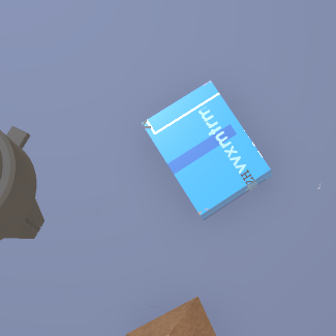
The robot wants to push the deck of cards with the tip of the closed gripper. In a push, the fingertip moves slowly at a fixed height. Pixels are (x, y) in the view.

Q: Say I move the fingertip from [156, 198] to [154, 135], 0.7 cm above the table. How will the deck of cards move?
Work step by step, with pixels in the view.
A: In the view, it goes mostly up.
The center of mass is at [207, 149].
The push's line passes left of the center of mass.
Pushing up, left of the center of mass, turns it clockwise.
Answer: It slides, and turns clockwise by about 15° (seen from above).
